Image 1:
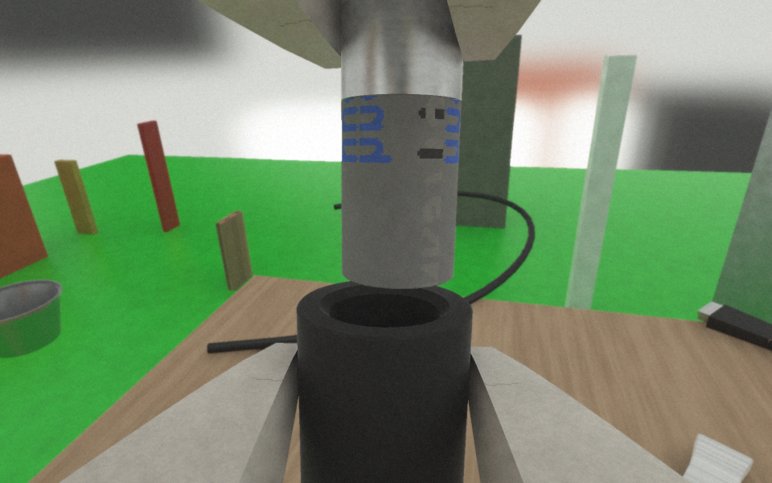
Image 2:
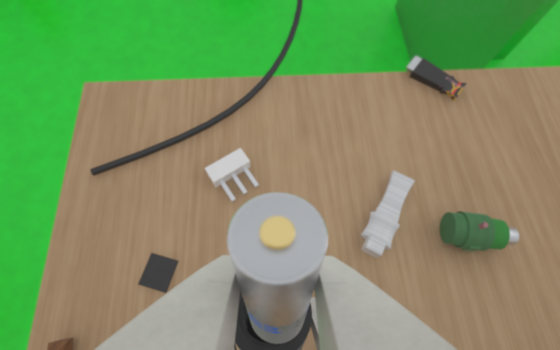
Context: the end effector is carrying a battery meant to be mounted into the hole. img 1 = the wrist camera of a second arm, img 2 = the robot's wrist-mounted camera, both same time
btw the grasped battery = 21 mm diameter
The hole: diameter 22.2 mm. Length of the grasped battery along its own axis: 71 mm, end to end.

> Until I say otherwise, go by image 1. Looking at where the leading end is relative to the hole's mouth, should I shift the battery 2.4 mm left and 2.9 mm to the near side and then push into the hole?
Not yet. That move goes the wrong way. Shift the battery 2.4 mm left and 2.9 mm to the far side. Then push it straight in.
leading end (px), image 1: (397, 273)
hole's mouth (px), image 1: (384, 302)
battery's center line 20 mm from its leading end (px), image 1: (399, 166)
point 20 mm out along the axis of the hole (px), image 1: (386, 202)
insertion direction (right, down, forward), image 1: [-0.01, 0.98, 0.19]
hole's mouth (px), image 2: (269, 311)
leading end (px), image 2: (277, 313)
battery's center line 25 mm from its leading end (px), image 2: (277, 295)
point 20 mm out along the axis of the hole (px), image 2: (268, 298)
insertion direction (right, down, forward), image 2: [0.01, 0.58, 0.81]
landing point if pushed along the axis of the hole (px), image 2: (277, 317)
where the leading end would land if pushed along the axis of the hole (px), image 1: (396, 307)

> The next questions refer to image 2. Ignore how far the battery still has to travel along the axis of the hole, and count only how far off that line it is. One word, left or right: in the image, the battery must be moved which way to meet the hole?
left
